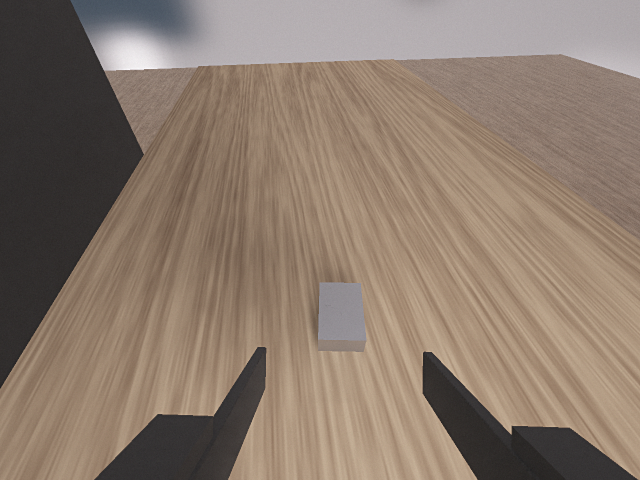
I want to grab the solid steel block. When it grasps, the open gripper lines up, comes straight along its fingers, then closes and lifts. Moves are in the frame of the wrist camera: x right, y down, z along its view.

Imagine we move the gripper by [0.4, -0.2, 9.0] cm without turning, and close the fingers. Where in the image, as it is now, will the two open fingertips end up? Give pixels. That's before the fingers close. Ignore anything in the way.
[293, 314] and [386, 316]

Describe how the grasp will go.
It's held firmly, and lifts cleanly.
